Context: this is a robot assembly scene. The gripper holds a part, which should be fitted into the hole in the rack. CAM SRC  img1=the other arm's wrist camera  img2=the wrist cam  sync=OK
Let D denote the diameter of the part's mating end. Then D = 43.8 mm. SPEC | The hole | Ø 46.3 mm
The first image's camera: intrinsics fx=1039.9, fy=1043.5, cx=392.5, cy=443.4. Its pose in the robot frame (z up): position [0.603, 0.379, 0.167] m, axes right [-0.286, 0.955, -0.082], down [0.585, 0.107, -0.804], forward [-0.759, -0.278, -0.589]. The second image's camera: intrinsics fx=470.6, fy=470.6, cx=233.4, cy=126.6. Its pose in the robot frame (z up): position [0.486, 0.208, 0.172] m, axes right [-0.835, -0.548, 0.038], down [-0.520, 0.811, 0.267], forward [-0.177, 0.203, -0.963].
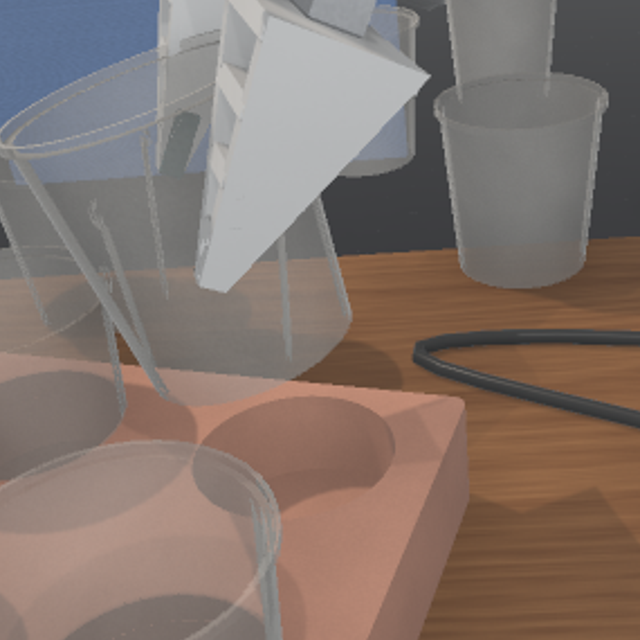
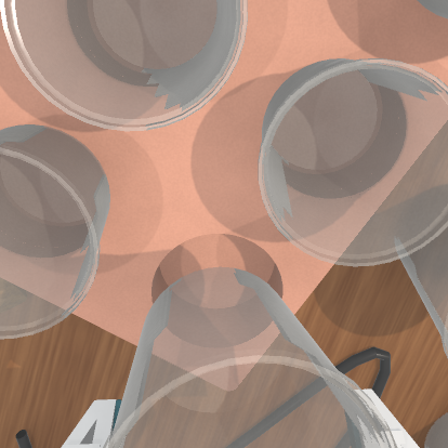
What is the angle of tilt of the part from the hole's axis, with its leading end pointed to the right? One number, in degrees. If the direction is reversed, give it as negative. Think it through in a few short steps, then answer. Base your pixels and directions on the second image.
Leading end at (217, 341)
30 mm back along its center line: (230, 410)
If it were straight, that would be at (218, 434)
The difference has a component of 12.9 px to the right
At about 4.42 px/mm, that's 12.9 / 4.42 = 2.9 mm
Its rear end leans asin(2.9 / 30) = 6° that way, so its leading end points to the left
Final answer: -6

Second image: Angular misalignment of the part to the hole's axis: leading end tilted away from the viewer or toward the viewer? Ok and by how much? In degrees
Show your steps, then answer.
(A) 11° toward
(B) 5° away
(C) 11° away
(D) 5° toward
If it were straight, the part would be seen about 40° from end-on
It's seen about 29° from end-on
Its rear end leans 40 - 29 = 11° toward the viewer, so its leading end points away from the viewer
Final answer: C

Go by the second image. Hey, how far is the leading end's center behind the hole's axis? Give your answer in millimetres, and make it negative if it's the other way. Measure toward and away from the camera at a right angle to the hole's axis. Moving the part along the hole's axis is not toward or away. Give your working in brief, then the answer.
The second image: leading end at (217, 341), hole at (217, 292)
The first image: leading end at (252, 345), hole at (293, 452)
Let g be the gap along the axis, d the offset away from the second image's camera, and s the offset to the right in the second image
s ≈ -0.1 mm
In the second image it looks 13.1 mm out along the axis: 0.57 g + 0.82 d = 13.1
In the first image it looks 23.6 mm out along the axis: 0.81 g + 0.06 d + 0.58 s = 23.6
Solving: g = 29.5 mm, d = -4.6 mm
Final answer: -4.6
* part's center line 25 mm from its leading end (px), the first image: (205, 237)
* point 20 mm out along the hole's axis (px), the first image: (281, 378)
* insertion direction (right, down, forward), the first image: [0.08, 0.80, 0.59]
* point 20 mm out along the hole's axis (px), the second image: (217, 332)
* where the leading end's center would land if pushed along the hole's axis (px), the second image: (217, 281)
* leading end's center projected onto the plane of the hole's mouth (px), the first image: (273, 458)

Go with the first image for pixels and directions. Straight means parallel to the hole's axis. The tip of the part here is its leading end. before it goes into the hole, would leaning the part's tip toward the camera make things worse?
yes

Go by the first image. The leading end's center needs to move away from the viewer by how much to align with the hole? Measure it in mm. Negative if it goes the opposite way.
0.5
